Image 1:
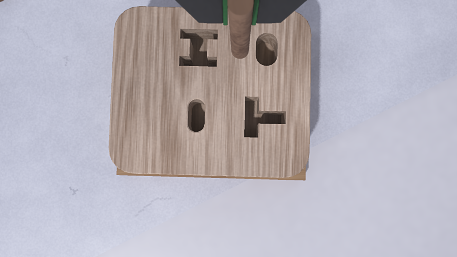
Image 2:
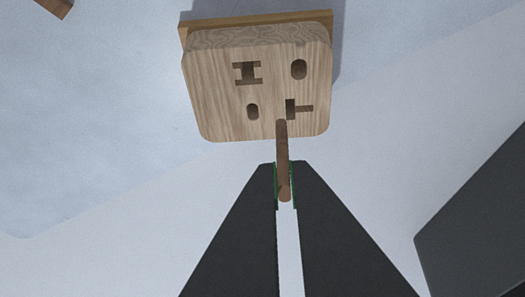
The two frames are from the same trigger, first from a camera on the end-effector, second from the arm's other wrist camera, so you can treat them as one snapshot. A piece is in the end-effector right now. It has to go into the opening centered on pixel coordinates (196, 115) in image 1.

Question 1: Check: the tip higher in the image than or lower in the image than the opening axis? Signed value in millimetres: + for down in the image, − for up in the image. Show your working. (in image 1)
Tip at [240, 39], opening at [196, 115]
Gap along the axis ≈ 29.3 mm
Pushed straight in, it lands at [238, 65]
Its miss has a component of 49.7 px up in the image
Scale that way ≈ 3.1 px/mm
Offset = 49.7 / 3.1 = 16.0 mm
Final answer: -16.0
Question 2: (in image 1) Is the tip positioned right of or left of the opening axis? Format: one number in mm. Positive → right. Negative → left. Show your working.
Tip at [240, 39], opening at [196, 115]
Gap along the axis ≈ 29.3 mm
Pushed straight in, it lands at [238, 65]
Its miss has a component of 42.0 px right
Scale that way ≈ 3.13 px/mm
Offset = 42.0 / 3.13 = 13.4 mm
Final answer: 13.4
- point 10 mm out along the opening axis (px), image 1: [193, 112]
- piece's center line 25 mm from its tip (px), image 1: [240, 2]
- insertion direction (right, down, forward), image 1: [0.01, 0.06, 1.00]
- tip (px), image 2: [281, 127]
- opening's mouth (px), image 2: [252, 112]
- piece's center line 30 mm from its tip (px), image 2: [284, 189]
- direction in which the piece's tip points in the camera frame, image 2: [0.01, -0.73, 0.69]
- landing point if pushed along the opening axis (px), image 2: [278, 81]
